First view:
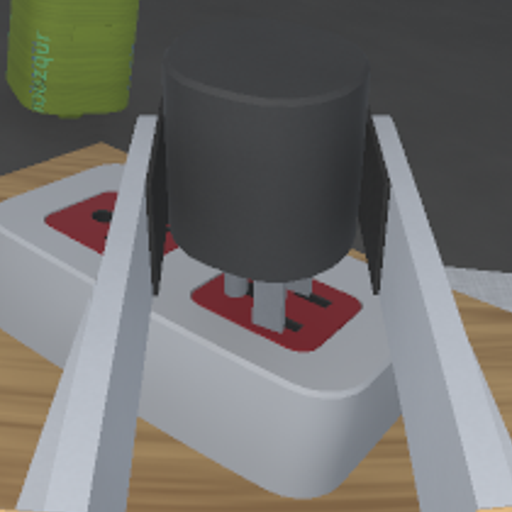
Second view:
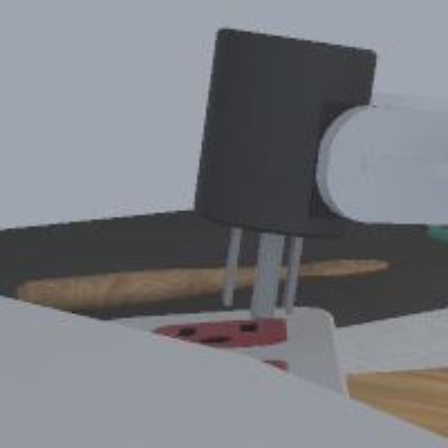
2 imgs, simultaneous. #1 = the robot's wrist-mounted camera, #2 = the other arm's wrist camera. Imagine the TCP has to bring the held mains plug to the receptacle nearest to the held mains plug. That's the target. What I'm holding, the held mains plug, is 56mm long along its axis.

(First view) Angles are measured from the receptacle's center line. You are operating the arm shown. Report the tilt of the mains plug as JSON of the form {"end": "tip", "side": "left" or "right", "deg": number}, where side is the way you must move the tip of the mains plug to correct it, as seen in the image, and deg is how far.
{"end": "tip", "side": "left", "deg": 6}

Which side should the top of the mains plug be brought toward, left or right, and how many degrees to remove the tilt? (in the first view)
Right, 6°

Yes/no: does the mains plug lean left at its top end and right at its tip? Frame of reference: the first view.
yes

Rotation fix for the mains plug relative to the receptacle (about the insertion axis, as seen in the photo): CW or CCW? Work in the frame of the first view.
CW

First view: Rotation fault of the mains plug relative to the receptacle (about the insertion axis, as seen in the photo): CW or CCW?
CCW

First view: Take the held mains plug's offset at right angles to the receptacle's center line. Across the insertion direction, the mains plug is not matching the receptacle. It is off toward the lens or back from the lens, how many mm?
Toward the lens, 8.1 mm.

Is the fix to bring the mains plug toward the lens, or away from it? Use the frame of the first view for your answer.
Away from the lens, 8.1 mm.

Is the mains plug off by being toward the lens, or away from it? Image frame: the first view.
Toward the lens, 8.1 mm.

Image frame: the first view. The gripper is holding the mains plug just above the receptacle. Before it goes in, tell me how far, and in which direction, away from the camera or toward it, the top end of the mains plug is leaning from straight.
10 degrees, toward the camera

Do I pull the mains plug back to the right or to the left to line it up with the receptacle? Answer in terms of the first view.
right

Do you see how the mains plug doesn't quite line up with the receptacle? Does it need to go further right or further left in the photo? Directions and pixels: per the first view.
It needs to go further right.

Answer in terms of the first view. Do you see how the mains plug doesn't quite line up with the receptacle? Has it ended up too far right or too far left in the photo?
It's ended up too far left.
